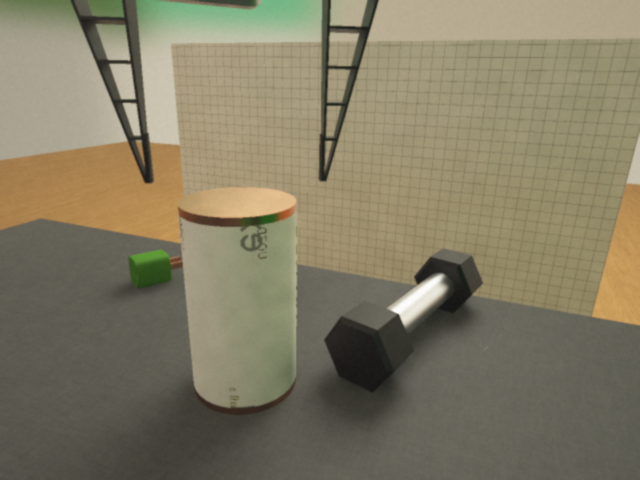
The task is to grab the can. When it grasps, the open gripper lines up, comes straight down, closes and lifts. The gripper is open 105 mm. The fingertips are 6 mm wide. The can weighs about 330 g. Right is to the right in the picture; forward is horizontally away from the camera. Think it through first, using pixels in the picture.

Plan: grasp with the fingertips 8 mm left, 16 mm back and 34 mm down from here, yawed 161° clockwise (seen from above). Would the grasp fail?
Open fingertips: (135, 251) and (299, 229)
Their height above the table: 91 mm
Way in: clear.
The fingers overlap it by 31 mm from their tips.
They meet a corner or a slope.
That's too steep for friction to hold.
Answer: Yes
